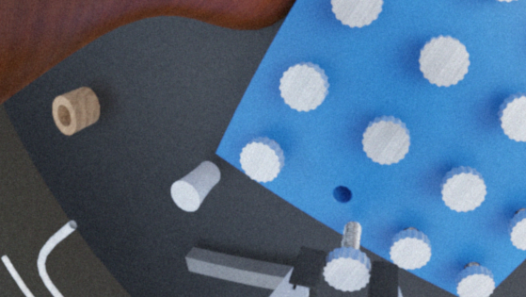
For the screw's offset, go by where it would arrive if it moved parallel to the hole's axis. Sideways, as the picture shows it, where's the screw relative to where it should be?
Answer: Too far right
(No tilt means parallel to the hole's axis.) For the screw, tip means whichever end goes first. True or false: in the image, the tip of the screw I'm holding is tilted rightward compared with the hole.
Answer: False
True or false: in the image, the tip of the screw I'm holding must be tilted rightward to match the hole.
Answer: True
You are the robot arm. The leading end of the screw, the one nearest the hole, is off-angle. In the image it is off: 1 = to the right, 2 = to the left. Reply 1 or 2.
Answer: 2
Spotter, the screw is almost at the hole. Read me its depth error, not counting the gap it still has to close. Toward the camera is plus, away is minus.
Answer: -8.7 mm
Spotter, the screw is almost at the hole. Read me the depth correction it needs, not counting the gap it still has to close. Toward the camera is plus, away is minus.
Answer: +8.7 mm
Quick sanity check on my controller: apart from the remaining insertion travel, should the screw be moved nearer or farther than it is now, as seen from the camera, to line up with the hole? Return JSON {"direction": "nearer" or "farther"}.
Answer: {"direction": "nearer"}
